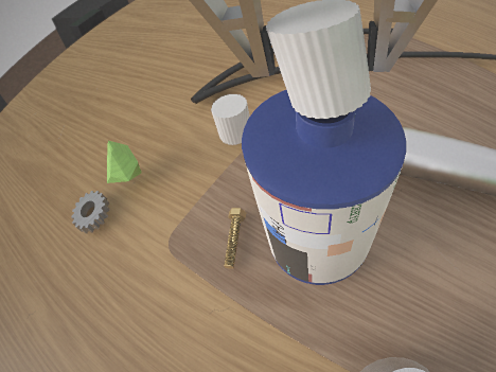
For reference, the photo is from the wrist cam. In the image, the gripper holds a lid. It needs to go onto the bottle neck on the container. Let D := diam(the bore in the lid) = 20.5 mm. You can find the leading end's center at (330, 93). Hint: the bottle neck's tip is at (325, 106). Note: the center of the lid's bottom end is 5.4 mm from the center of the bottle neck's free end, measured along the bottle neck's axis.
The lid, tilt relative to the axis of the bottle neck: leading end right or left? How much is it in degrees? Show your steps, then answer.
Leading end at (330, 93)
20 mm back along its center line: (317, 36)
If it were straight, that would be at (333, 38)
The difference has a component of 16.5 px left
At about 3.71 px/mm, that's 16.5 / 3.71 = 4.4 mm
Its upper end leans asin(4.4 / 20) = 13° that way, so its leading end points right
=> Right, 13 degrees

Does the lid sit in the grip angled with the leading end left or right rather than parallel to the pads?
Right

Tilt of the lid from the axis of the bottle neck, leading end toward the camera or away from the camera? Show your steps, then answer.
Leading end at (330, 93)
20 mm back along its center line: (317, 36)
If it were straight, that would be at (333, 38)
The difference has a component of 2.6 px away from the camera
At about 1.69 px/mm, that's 2.6 / 1.69 = 1.5 mm
Its upper end leans asin(1.5 / 20) = 4° that way, so its leading end points toward the camera
=> Toward

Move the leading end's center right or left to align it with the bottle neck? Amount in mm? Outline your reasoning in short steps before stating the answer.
Leading end at (330, 93), bottle neck at (325, 106)
Gap along the axis ≈ 5.4 mm
Pushed straight on, it lands at (330, 106)
Its miss has a component of 4.3 px right
Scale that way ≈ 3.11 px/mm
Offset = 4.3 / 3.11 = 1.4 mm
=> Left, 1.4 mm

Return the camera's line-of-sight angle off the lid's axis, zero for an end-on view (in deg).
57 degrees
